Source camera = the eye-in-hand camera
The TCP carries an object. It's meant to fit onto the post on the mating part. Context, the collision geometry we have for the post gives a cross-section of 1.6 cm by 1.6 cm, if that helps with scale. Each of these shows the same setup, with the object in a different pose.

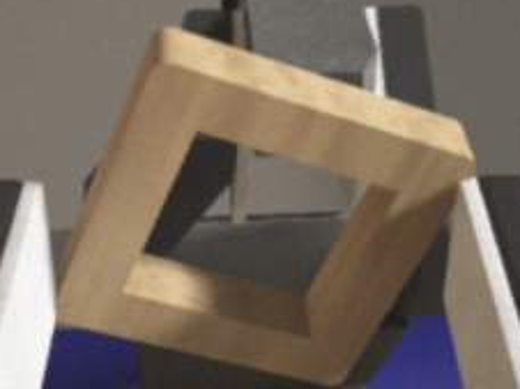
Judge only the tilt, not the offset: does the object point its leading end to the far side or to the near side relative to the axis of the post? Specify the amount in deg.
near side, 1°
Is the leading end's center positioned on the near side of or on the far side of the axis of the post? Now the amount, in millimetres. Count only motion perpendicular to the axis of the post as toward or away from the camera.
far side, 8.3 mm
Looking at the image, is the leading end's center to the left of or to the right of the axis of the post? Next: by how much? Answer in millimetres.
left, 9.6 mm
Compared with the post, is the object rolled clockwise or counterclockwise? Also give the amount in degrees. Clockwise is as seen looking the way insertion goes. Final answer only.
clockwise, 23°
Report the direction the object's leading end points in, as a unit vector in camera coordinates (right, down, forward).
[-0.09, -0.57, 0.82]
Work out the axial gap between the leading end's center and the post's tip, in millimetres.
5.8 mm

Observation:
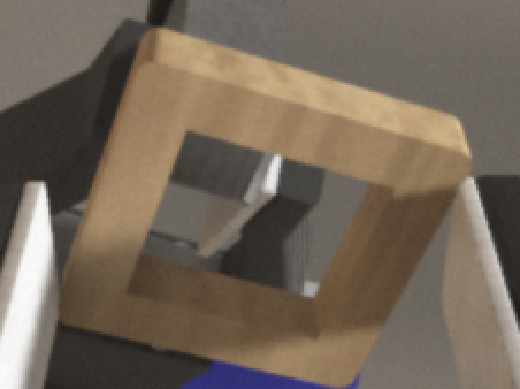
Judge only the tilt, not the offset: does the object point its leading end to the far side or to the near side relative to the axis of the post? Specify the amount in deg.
0°
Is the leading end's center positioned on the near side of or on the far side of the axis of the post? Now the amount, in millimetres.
far side, 1.3 mm
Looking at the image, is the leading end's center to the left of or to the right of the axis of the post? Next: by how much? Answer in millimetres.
right, 5.1 mm
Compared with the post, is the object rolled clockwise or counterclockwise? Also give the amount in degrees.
counterclockwise, 1°
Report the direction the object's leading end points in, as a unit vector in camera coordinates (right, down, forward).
[-0.04, -0.55, 0.84]
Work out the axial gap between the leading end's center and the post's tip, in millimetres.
8.9 mm
